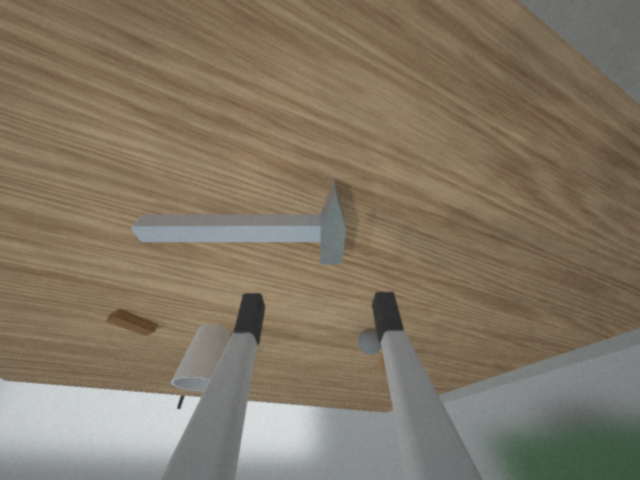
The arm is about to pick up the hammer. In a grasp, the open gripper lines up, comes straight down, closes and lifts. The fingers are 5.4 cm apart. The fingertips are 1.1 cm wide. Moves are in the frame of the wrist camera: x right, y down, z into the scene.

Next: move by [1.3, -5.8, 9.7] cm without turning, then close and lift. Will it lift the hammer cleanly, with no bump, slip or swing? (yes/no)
yes
